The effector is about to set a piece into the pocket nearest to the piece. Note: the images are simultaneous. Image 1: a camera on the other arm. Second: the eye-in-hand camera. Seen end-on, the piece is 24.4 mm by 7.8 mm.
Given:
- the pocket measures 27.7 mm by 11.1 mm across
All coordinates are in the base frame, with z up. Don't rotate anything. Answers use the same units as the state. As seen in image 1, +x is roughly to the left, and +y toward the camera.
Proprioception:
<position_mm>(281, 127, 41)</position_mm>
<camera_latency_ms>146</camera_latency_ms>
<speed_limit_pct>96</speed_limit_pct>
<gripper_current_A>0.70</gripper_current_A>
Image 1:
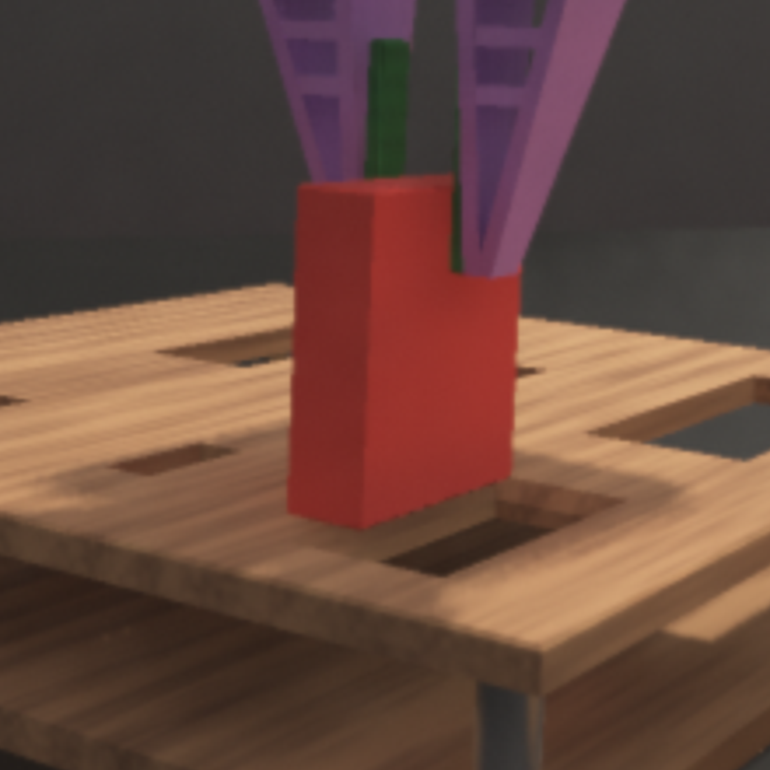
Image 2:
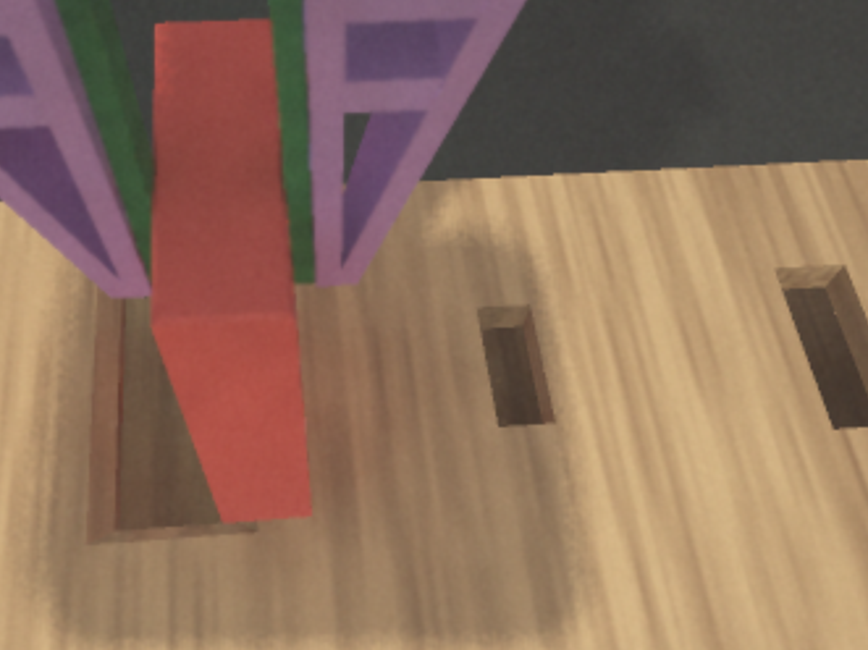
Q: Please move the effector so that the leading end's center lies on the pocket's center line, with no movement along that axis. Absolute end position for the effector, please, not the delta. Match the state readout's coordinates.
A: (276, 134, 41)
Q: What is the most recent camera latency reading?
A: 146 ms
